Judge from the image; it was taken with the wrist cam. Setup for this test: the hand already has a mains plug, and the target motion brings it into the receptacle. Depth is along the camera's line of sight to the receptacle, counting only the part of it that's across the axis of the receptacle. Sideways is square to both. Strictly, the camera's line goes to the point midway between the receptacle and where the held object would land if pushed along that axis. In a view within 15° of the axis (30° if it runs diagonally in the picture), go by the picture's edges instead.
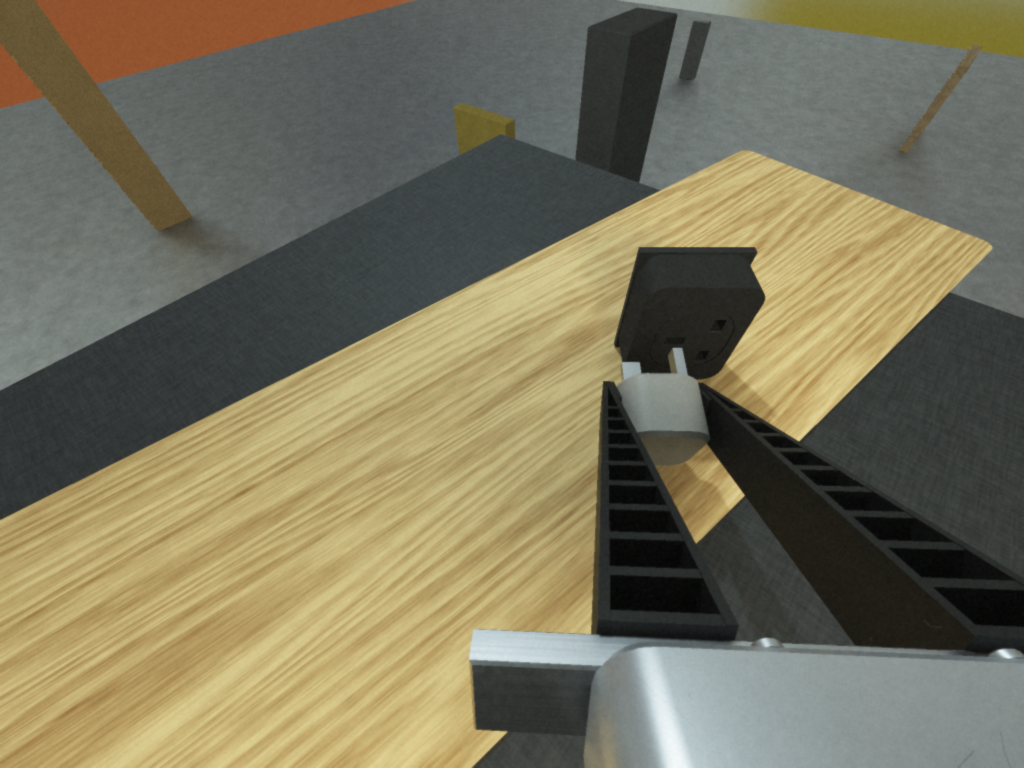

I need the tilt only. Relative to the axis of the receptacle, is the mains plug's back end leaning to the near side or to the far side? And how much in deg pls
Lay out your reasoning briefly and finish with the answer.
If it were straight, the mains plug would be seen about 52° from end-on
It's seen about 59° from end-on
Its back end leans 59 - 52 = 7° to the far side, so its tip points to the near side
Answer: far side, 7 degrees

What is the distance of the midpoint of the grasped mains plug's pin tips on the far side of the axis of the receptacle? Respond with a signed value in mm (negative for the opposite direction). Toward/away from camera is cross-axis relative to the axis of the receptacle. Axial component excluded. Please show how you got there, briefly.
Tip at [646, 363], receptacle at [690, 341]
Gap along the axis ≈ 18.5 mm
Pushed straight in, it lands at [640, 334]
Its miss has a component of 19.4 px to the near side
Scale that way ≈ 1.32 px/mm
Offset = 19.4 / 1.32 = 14.7 mm
Answer: -14.7

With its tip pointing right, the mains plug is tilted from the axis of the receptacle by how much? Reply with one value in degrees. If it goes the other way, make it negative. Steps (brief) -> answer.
Tip at [646, 363]
30 mm back along its center line: [655, 423]
If it were straight, that would be at [657, 419]
The difference has a component of 3.8 px left
At about 2.49 px/mm, that's 3.8 / 2.49 = 1.5 mm
Its back end leans asin(1.5 / 30) = 3° that way, so its tip points right
Answer: 3

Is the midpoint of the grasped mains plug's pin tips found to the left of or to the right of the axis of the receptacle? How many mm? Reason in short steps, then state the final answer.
Tip at [646, 363], receptacle at [690, 341]
Gap along the axis ≈ 18.5 mm
Pushed straight in, it lands at [640, 334]
Its miss has a component of 46.9 px left
Scale that way ≈ 2.19 px/mm
Offset = 46.9 / 2.19 = 21.4 mm
Answer: left, 21.4 mm

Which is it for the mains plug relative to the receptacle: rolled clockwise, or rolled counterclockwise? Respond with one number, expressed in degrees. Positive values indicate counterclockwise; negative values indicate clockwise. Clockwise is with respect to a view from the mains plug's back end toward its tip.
0
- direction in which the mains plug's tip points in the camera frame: [0.04, -0.88, 0.48]
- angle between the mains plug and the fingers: 39 degrees
